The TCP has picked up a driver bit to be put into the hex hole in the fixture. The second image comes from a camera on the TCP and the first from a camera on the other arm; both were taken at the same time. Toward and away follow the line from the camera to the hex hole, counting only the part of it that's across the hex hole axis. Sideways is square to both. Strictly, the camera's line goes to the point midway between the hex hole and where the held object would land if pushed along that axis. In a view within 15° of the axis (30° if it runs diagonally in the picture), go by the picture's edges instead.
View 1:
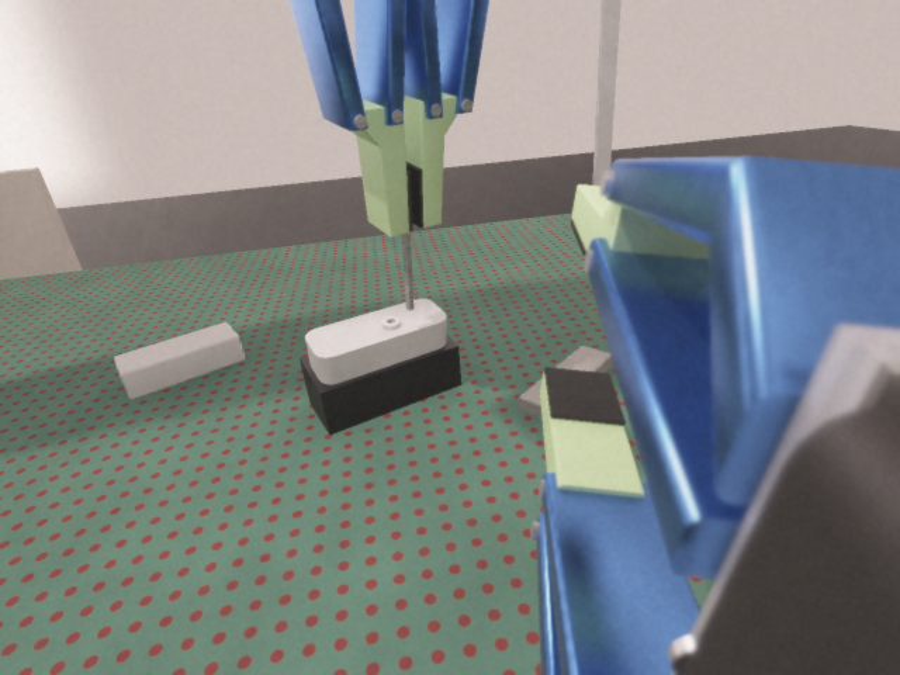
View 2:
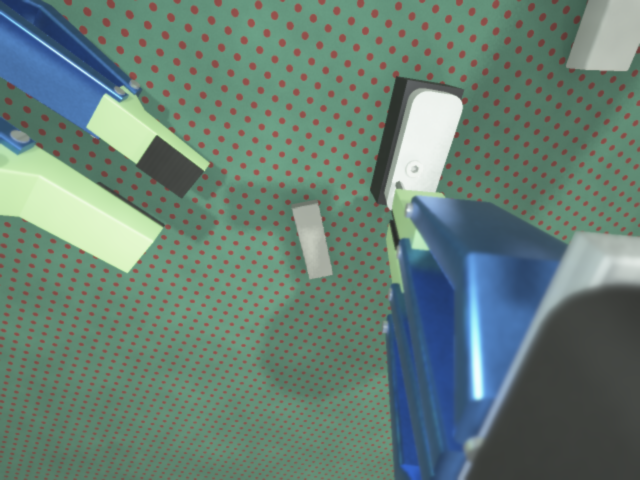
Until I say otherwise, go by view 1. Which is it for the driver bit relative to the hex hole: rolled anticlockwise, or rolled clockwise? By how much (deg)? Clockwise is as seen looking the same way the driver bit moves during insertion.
Hard to tell from this view: probably between 3° clockwise and 30° anticlockwise. I'd look again from closer, or from another side.

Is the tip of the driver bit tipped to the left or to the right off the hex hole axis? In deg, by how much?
0°

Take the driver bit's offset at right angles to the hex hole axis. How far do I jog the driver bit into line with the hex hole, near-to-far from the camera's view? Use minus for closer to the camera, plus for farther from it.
+5.3 mm

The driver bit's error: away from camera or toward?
Toward the camera.

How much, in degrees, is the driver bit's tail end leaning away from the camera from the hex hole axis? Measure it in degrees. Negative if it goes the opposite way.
0
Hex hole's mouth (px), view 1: x=390, y=320
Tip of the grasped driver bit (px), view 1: x=410, y=308
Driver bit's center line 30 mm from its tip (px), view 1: x=407, y=253
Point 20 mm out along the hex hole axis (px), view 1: x=388, y=286
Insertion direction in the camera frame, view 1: [0.00, 0.82, 0.57]
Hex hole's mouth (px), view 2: x=414, y=169
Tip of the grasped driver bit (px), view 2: x=398, y=184
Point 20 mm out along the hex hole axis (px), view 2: x=421, y=180
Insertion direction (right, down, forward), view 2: [0.07, -0.48, 0.87]
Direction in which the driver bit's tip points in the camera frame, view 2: [0.07, -0.48, 0.87]
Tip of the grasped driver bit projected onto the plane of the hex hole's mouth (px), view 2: x=396, y=178
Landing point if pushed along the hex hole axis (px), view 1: x=410, y=325
